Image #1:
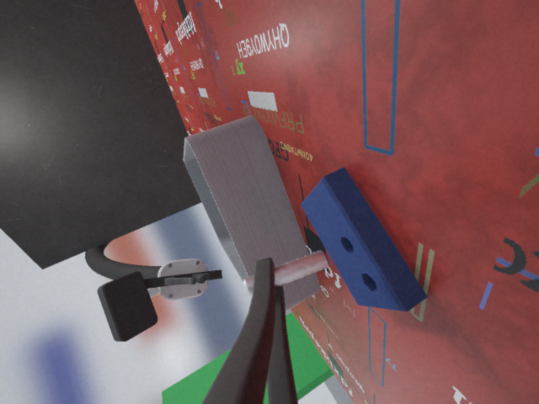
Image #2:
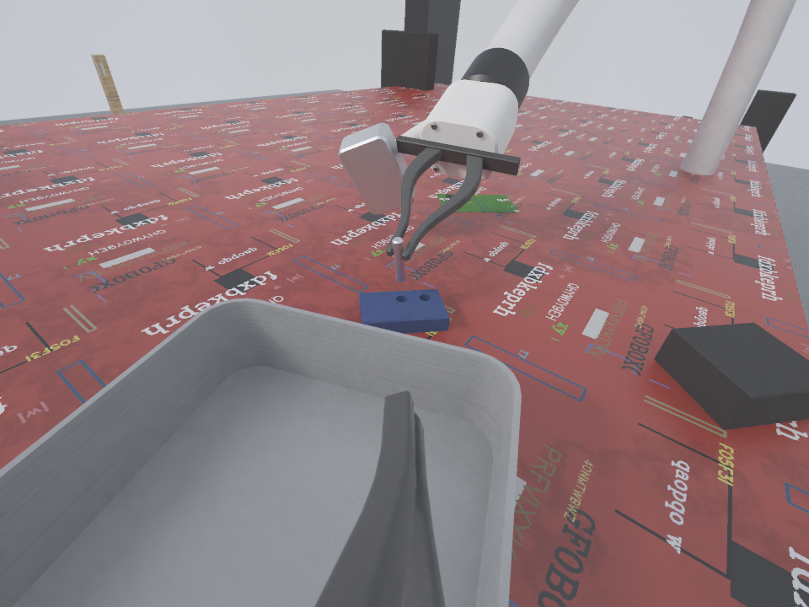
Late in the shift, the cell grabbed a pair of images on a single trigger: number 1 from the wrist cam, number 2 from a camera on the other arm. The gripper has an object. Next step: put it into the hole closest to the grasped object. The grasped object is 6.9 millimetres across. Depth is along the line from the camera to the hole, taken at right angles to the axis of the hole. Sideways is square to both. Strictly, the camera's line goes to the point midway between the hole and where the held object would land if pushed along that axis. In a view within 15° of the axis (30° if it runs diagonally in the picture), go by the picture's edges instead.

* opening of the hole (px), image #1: (347, 245)
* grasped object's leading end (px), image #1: (325, 258)
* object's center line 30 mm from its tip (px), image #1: (249, 286)
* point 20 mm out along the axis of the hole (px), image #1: (305, 268)
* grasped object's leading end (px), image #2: (401, 279)
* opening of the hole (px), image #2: (401, 298)
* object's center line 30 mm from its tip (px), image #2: (397, 241)
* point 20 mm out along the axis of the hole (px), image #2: (402, 273)
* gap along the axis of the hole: 12 mm
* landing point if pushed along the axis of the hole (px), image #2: (400, 295)
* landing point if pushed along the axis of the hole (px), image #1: (351, 243)

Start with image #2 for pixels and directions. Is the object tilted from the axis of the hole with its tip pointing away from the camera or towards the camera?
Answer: away

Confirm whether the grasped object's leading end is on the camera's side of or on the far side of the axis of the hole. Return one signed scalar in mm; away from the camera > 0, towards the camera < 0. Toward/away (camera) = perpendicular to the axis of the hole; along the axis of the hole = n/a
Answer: 4

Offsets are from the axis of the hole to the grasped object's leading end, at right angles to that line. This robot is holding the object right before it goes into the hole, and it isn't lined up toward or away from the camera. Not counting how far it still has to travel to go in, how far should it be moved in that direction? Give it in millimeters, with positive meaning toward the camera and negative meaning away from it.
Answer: +4 mm

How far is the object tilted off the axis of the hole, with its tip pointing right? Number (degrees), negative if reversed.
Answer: 6.6

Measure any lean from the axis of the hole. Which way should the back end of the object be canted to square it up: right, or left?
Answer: It should be canted right.

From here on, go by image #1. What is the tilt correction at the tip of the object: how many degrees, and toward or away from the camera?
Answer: 4.3° away from the camera

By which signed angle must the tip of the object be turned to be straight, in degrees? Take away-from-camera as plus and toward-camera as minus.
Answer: +4.3°

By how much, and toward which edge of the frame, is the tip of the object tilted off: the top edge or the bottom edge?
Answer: 8.1° toward the bottom edge
